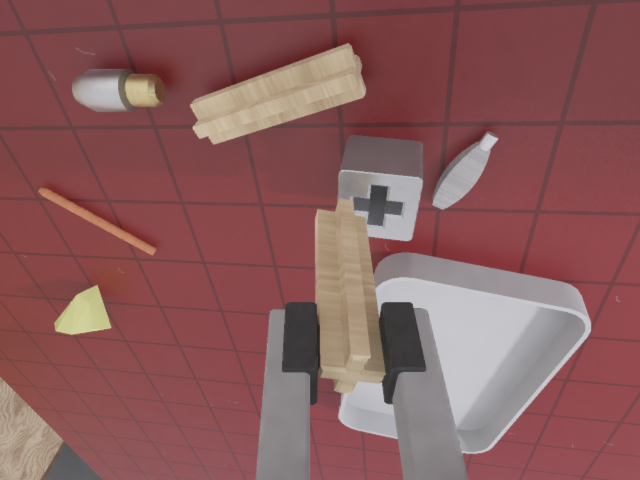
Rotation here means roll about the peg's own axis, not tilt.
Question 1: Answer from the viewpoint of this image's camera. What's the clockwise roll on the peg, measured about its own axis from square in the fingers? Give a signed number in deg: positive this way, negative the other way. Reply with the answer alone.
12
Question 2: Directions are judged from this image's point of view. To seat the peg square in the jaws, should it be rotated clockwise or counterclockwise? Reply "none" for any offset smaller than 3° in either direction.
Counterclockwise
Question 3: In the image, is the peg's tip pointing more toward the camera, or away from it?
Away
